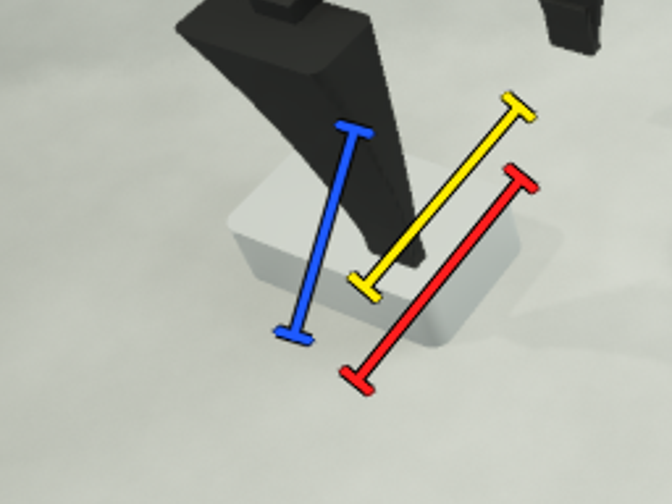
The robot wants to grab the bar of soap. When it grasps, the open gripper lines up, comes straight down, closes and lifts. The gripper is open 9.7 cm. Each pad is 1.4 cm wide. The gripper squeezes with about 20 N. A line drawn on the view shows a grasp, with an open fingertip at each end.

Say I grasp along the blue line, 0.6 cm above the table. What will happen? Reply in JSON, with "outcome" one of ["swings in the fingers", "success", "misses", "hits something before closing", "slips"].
{"outcome": "success"}
